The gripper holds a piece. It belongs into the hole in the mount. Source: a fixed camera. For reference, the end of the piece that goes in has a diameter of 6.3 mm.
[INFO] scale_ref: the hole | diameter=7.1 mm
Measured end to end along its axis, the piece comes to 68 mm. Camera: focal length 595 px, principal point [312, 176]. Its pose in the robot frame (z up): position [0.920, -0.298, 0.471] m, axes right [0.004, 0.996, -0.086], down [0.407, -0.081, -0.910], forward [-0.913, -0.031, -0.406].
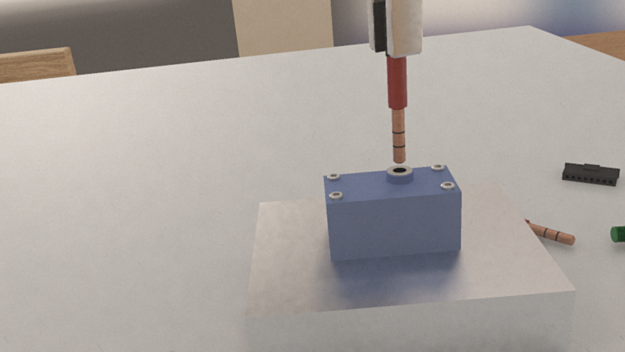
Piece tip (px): [399, 162]
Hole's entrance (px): [399, 170]
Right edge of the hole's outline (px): [406, 170]
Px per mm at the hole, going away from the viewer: 0.8
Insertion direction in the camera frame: [0.09, 0.91, 0.41]
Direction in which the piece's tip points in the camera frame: [0.09, 0.91, 0.41]
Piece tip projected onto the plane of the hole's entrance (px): [399, 170]
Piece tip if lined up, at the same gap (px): [399, 162]
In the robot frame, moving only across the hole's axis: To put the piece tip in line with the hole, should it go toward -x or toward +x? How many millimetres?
0.0 mm
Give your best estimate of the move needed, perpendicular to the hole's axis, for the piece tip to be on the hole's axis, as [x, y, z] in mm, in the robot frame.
[0.0, 0.0, 0.0]
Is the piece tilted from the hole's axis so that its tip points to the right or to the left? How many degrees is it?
0°
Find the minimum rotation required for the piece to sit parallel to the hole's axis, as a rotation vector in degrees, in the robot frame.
[0, 0, 0]
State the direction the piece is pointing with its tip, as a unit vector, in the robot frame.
[0.00, 0.00, -1.00]
